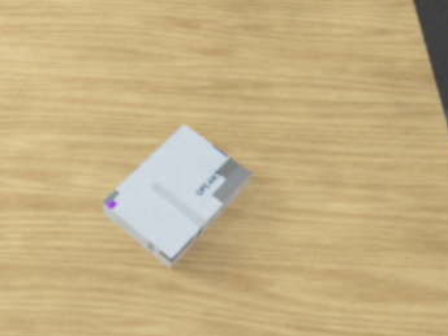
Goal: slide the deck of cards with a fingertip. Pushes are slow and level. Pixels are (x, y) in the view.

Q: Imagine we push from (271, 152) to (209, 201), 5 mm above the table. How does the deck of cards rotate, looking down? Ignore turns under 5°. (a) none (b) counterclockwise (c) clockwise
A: c

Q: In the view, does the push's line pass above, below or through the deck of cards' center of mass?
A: Below it

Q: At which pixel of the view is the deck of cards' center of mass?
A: (177, 193)
